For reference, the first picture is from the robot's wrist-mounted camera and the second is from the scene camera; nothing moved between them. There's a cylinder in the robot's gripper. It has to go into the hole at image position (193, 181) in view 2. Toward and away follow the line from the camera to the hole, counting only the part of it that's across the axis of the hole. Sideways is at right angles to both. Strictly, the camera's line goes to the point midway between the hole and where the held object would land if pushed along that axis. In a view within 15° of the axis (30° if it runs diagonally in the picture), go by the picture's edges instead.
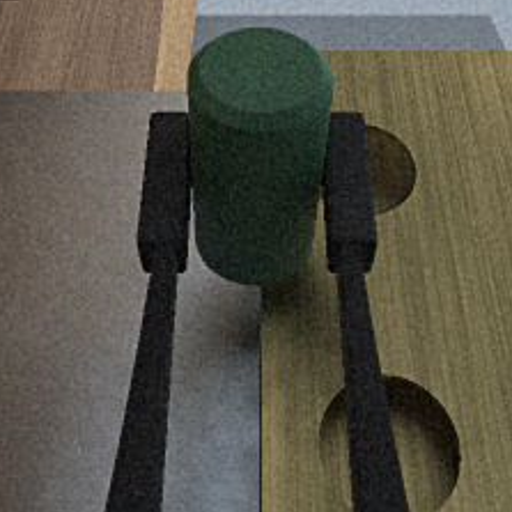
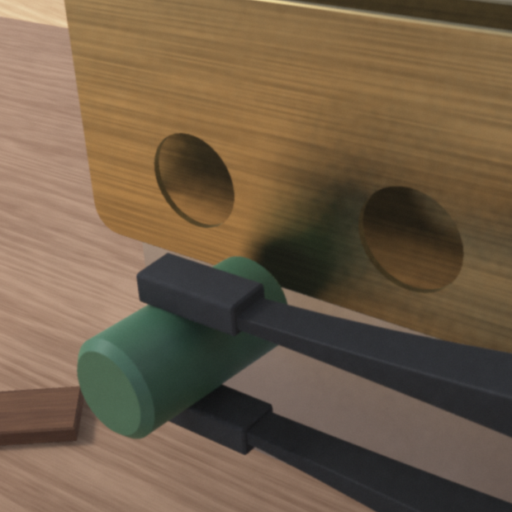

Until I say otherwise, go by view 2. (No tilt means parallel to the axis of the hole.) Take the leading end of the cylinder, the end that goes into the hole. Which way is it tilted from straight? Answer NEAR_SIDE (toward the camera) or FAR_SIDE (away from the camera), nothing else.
NEAR_SIDE
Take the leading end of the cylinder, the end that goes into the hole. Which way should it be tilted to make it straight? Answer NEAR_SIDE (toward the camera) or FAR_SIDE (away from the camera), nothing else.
FAR_SIDE
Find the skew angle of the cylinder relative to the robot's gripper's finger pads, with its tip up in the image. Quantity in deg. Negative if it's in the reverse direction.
-1
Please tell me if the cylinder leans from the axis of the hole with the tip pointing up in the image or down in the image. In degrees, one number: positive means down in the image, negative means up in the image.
4
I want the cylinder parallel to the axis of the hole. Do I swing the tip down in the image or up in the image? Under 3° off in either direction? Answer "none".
Up
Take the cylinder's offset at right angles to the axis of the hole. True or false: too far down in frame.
True
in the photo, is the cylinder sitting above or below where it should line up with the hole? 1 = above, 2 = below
2
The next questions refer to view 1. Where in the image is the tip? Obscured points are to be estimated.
x=253, y=238
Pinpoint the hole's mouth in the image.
x=360, y=167
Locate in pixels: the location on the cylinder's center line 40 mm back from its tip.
x=259, y=98
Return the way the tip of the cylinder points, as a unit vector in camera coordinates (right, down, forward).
[-0.03, 0.72, 0.70]
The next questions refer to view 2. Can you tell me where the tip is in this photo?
x=256, y=299
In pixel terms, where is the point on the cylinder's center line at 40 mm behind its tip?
x=132, y=378
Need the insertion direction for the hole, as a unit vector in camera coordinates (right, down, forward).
[0.63, -0.41, 0.66]
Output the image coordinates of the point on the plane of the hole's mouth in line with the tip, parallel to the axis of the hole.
x=270, y=288
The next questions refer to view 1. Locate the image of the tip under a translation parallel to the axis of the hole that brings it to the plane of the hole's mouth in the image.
x=254, y=252
